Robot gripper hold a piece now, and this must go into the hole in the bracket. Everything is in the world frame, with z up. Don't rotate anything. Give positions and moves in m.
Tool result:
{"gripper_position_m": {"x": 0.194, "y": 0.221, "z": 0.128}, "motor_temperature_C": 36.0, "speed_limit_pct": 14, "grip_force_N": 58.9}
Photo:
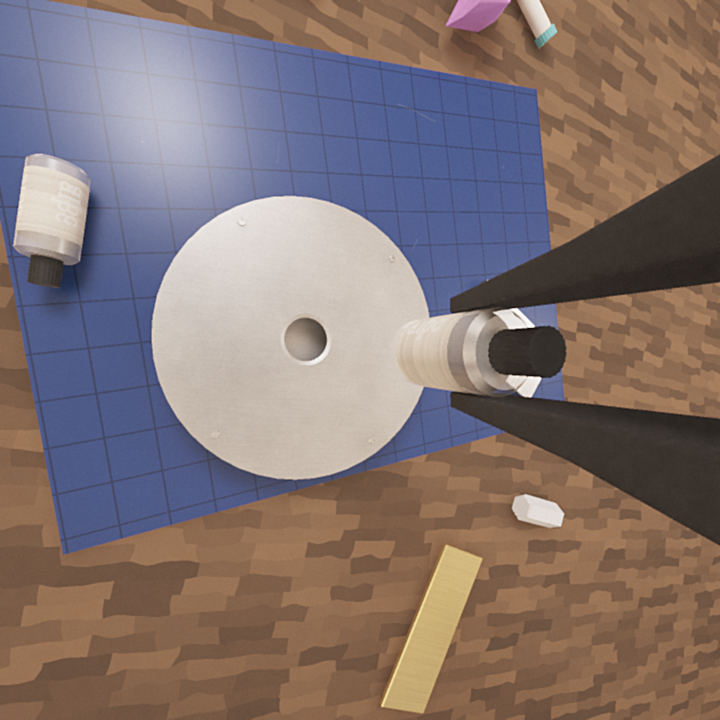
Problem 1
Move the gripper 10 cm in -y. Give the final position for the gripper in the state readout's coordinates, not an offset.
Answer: {"x": 0.194, "y": 0.121, "z": 0.128}
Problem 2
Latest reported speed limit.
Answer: 14%
